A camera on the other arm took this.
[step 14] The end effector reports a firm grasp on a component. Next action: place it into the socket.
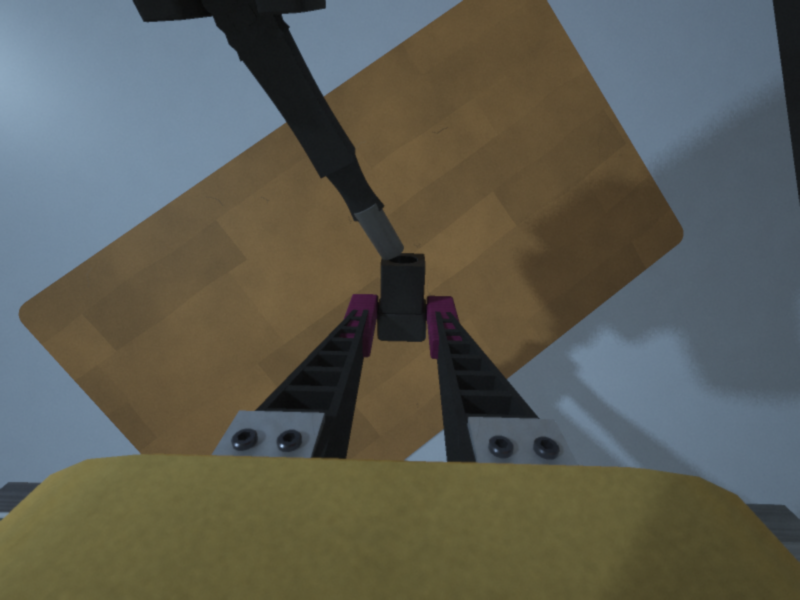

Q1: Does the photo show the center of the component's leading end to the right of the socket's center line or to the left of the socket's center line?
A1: Left
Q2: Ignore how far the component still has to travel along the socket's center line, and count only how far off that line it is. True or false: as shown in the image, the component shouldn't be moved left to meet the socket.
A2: True
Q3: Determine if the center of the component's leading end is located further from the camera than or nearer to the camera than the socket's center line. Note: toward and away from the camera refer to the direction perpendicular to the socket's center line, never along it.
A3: Nearer
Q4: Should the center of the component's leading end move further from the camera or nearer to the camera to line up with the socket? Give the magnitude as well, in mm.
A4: 2 mm further
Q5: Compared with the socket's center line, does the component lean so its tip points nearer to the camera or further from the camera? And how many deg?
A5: 19 deg further
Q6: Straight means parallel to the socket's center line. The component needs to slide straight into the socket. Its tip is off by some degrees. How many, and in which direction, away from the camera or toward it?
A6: 19 degrees, away from the camera.
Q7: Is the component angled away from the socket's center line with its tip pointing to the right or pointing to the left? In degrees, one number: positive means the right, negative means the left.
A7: 26
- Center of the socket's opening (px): [403, 259]
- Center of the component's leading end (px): [392, 252]
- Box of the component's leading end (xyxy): [382, 244, 403, 259]
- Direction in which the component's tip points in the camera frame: [0.42, 0.63, 0.65]
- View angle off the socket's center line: 70 deg
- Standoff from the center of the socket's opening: 4 mm
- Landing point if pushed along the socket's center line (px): [392, 261]
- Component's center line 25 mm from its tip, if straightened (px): [393, 183]
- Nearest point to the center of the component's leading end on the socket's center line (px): [403, 250]
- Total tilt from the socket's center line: 32 deg
